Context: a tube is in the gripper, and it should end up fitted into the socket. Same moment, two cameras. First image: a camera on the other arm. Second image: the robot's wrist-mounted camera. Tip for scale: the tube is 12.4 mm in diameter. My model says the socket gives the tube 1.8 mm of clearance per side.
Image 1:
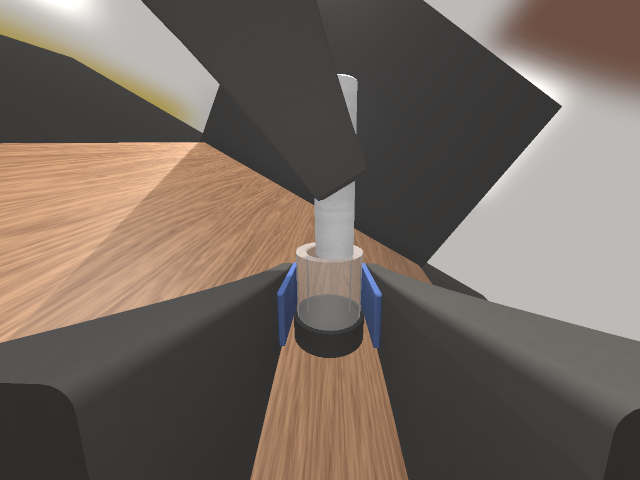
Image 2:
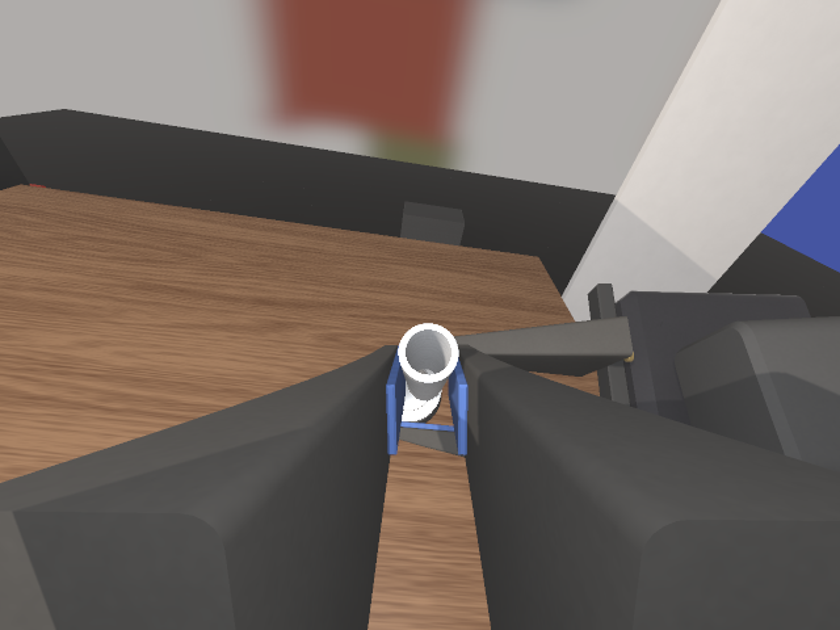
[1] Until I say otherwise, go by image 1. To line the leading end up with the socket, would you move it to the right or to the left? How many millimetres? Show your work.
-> Leading end at (334, 253), socket at (329, 250)
Gap along the axis ≈ 1.0 mm
Pushed straight in, it lands at (334, 256)
Its miss has a component of 5.2 px to the right
Scale that way ≈ 2.93 px/mm
Offset = 5.2 / 2.93 = 1.8 mm
=> left, 1.8 mm
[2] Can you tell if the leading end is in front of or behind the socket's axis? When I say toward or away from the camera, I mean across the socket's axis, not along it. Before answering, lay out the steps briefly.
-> Leading end at (334, 253), socket at (329, 250)
Gap along the axis ≈ 1.0 mm
Pushed straight in, it lands at (334, 256)
Its miss has a component of 5.4 px toward the viewer
Scale that way ≈ 0.95 px/mm
Offset = 5.4 / 0.95 = 5.7 mm
=> in front
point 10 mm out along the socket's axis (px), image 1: (329, 222)
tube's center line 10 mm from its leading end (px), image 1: (334, 223)
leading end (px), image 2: (424, 382)
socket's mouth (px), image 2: (408, 386)
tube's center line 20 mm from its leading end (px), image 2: (425, 373)
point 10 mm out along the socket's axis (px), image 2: (407, 382)
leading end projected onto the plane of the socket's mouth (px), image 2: (424, 383)
